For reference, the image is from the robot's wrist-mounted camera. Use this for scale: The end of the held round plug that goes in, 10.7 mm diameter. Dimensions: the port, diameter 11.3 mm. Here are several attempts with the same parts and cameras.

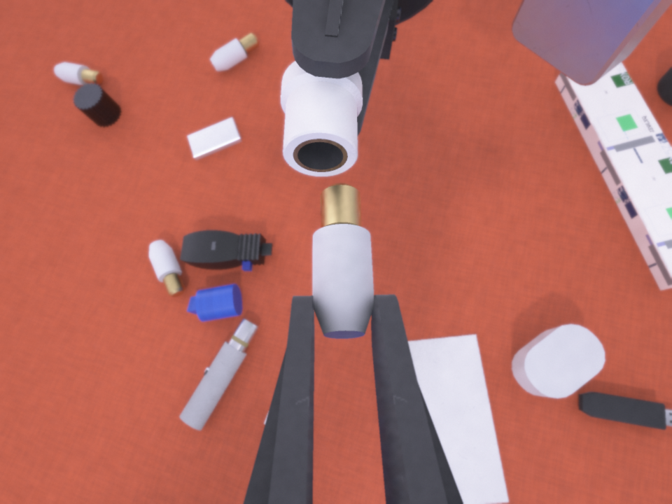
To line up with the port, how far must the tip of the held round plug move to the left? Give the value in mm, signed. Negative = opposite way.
5.3
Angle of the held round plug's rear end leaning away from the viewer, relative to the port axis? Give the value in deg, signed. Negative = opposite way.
0
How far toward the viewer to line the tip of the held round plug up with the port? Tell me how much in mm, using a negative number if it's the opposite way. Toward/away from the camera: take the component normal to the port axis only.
12.0
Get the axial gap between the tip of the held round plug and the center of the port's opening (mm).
2.3 mm

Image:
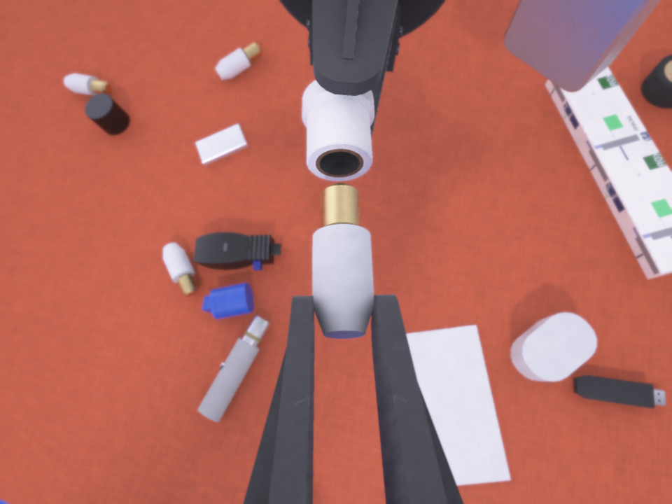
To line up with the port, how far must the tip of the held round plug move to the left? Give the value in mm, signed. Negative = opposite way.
0.0
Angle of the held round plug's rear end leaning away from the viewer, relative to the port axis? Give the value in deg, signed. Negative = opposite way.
0
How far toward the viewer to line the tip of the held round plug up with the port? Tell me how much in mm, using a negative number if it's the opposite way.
0.0
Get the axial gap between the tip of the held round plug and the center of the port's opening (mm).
8.7 mm

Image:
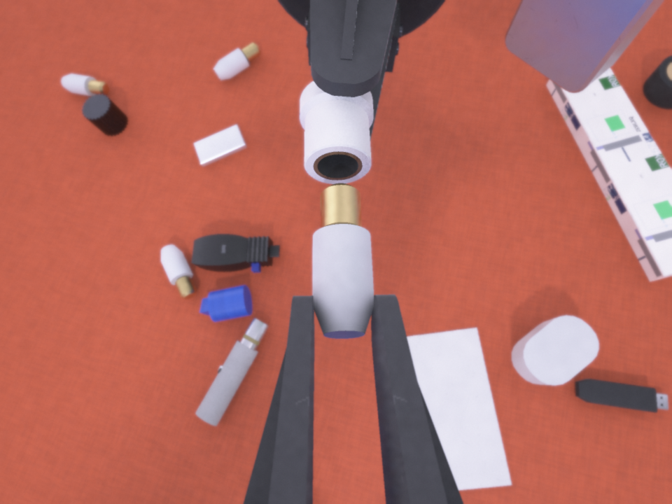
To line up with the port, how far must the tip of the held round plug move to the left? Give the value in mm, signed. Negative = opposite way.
0.5
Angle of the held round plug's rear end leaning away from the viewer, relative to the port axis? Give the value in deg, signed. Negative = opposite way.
0
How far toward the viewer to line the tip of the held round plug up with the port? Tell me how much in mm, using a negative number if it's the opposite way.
1.7
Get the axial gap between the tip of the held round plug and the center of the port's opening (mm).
6.6 mm

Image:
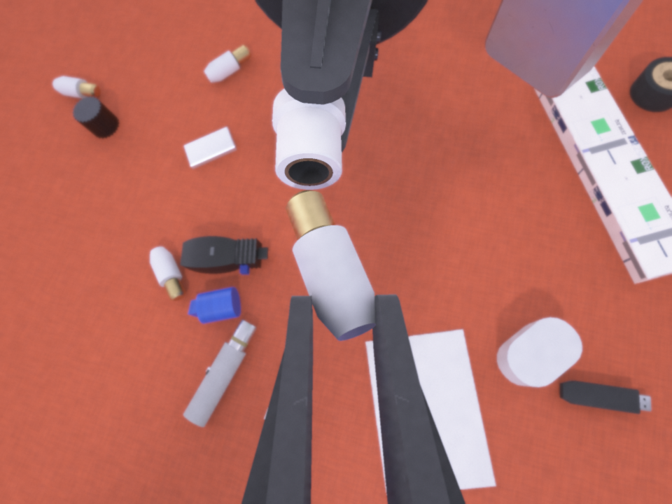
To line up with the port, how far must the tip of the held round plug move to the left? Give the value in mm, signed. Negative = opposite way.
-1.6
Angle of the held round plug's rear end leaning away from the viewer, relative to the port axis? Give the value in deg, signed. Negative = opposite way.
-3
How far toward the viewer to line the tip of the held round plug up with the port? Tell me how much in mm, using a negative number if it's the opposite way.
0.9
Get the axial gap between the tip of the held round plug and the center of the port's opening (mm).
7.9 mm

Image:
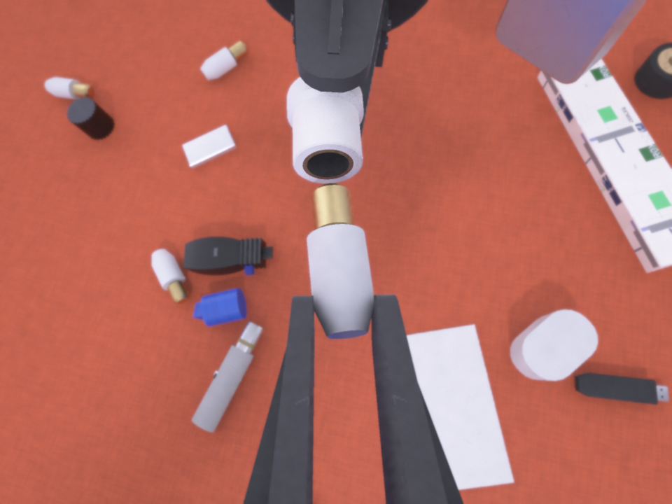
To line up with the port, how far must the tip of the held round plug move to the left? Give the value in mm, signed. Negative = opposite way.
0.2
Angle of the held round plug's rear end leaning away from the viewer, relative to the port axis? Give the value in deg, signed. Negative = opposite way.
0
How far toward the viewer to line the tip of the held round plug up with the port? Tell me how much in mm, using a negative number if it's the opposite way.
4.8
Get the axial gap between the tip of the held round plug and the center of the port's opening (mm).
4.9 mm

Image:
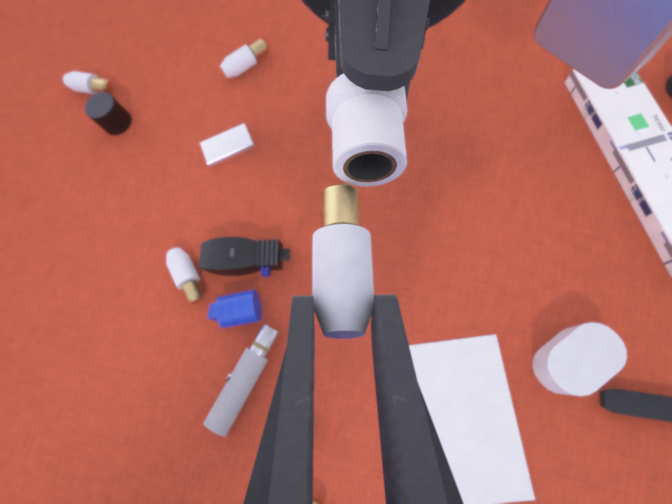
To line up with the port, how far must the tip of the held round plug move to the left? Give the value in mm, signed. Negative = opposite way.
-8.0
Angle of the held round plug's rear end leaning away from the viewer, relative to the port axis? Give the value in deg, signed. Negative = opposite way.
0
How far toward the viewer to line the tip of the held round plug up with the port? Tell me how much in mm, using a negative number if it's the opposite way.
9.1
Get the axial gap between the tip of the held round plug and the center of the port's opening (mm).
0.7 mm

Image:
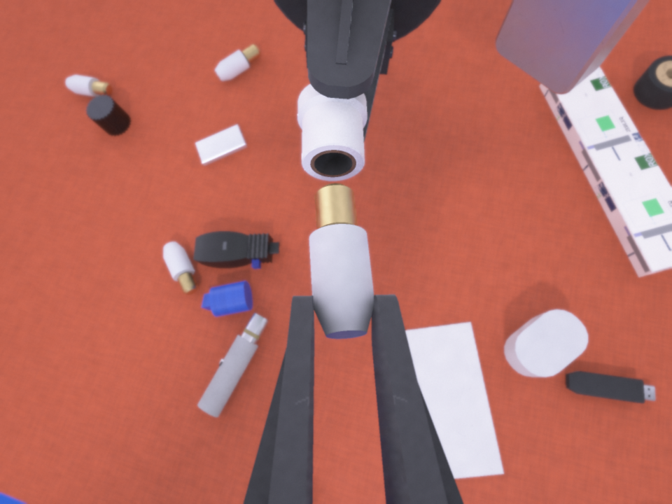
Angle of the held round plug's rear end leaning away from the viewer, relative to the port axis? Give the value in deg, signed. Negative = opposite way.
0
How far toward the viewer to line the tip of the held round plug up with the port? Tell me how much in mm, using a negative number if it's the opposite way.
-4.0
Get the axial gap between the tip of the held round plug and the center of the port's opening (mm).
11.5 mm
